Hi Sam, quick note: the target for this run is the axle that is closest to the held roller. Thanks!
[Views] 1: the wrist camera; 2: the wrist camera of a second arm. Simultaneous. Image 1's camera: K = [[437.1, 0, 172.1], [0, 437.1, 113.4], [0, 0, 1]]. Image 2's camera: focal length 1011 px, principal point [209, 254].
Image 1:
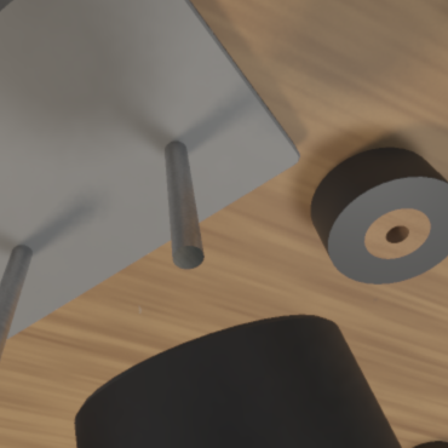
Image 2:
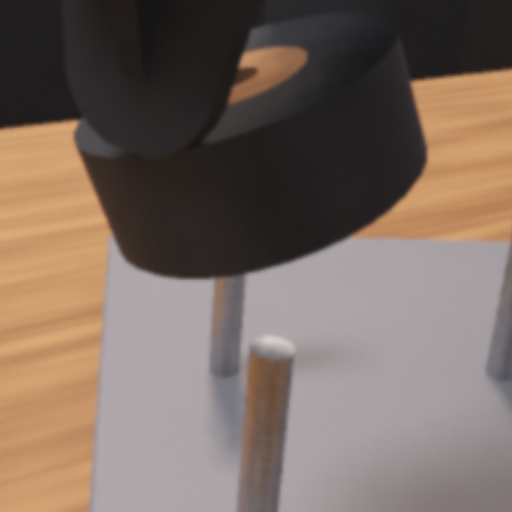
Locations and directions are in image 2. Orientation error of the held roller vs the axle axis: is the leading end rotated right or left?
right

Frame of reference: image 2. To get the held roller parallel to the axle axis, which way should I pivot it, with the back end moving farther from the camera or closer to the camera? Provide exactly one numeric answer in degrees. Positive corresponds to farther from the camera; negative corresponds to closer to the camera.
+3.5

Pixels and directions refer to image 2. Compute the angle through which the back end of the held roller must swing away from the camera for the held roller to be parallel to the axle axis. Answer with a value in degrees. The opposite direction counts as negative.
+3.5
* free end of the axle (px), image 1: [188, 257]
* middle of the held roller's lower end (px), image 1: [210, 375]
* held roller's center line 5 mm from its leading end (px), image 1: [222, 413]
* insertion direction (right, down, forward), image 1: [-0.06, -0.46, 0.89]
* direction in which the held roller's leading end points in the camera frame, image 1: [-0.27, -0.68, 0.68]
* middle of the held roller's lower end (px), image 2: [270, 196]
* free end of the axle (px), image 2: [272, 347]
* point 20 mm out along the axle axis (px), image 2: [284, 212]
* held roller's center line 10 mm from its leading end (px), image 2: [246, 124]
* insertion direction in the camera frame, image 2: [-0.05, 0.91, 0.42]
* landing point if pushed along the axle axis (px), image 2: [257, 348]
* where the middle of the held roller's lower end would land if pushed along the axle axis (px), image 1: [195, 263]
